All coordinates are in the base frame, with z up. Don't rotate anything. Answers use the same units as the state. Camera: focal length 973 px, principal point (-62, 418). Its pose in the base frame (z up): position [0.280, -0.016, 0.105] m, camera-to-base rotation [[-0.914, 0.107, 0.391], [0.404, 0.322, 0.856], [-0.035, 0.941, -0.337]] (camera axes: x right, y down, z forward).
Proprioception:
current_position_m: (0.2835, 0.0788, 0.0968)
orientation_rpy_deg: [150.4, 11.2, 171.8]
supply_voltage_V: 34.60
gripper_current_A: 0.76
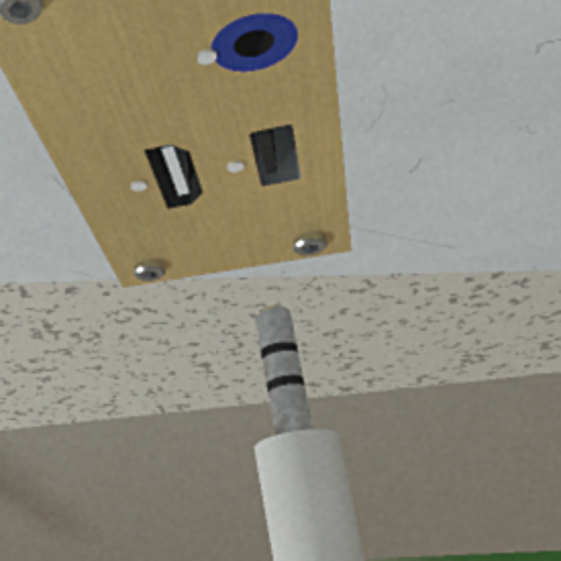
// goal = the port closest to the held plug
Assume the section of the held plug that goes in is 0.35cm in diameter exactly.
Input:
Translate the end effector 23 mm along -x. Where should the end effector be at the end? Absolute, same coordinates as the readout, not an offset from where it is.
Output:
(0.2605, 0.0788, 0.0968)
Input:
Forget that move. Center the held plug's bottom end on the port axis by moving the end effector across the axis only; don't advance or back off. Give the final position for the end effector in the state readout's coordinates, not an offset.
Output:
(0.2826, 0.0743, 0.0968)
